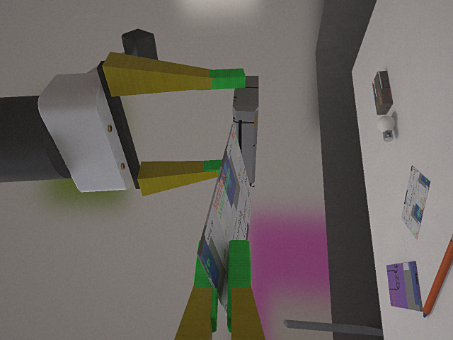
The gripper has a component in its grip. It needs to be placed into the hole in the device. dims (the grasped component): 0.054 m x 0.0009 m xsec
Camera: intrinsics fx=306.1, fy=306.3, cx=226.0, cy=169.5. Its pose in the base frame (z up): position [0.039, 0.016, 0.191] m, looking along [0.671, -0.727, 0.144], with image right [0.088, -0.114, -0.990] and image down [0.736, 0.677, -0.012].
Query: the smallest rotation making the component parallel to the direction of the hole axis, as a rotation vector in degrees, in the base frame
[-4, 0, -5]
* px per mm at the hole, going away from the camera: 1.1
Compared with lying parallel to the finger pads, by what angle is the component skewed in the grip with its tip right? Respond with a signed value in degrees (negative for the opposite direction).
7
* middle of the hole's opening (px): [240, 154]
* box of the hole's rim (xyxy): [238, 120, 241, 182]
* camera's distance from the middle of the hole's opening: 20.9 cm
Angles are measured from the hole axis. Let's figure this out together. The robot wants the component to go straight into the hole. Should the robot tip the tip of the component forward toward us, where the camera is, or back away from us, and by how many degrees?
Forward toward us, 4 degrees.
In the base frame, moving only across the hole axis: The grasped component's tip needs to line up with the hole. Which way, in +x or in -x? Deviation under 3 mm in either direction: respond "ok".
+x
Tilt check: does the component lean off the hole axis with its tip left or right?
right
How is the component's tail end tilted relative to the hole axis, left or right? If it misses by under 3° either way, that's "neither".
left
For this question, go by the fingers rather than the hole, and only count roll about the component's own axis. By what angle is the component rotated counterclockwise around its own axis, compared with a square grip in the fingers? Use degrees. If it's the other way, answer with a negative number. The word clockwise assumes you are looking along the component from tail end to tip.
13
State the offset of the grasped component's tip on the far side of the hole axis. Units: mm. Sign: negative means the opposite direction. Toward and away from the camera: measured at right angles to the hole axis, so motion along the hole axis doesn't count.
-13
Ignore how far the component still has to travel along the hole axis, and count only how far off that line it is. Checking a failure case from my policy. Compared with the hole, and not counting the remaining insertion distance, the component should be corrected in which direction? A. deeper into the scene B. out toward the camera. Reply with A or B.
A
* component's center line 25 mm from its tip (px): [238, 191]
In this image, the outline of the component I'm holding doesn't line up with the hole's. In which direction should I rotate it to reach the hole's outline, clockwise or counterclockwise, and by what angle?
Clockwise, 13°.
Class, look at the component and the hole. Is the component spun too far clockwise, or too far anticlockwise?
anticlockwise
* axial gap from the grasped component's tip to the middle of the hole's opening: 23 mm
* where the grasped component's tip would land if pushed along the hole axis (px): [244, 139]
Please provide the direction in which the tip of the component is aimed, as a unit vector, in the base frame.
[0.08, -1.00, -0.03]
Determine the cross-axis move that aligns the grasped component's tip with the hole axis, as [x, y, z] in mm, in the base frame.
[12.5, 0.1, 3.7]
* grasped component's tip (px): [243, 163]
